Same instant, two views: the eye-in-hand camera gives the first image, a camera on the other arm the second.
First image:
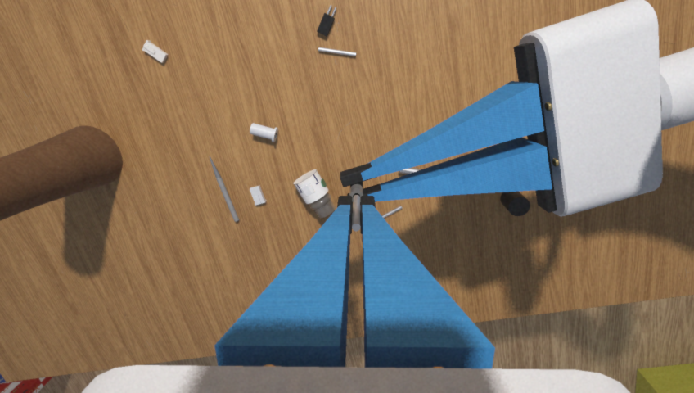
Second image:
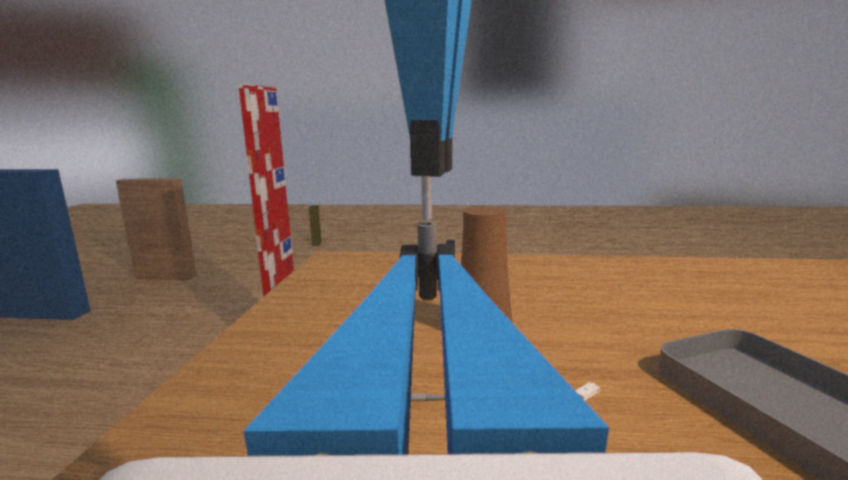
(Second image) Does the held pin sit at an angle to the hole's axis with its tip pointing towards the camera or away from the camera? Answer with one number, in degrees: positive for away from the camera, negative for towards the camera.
0
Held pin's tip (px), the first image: [356, 198]
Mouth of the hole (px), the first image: [356, 196]
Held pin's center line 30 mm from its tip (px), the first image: [356, 218]
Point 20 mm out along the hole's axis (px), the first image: [356, 209]
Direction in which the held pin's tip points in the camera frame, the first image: [0.03, -0.34, 0.94]
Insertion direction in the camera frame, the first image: [0.03, -0.34, 0.94]
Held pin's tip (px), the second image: [426, 218]
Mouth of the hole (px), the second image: [426, 223]
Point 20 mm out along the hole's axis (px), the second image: [425, 175]
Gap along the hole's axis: 2 mm
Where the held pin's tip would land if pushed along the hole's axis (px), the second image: [426, 223]
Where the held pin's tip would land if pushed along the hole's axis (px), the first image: [356, 196]
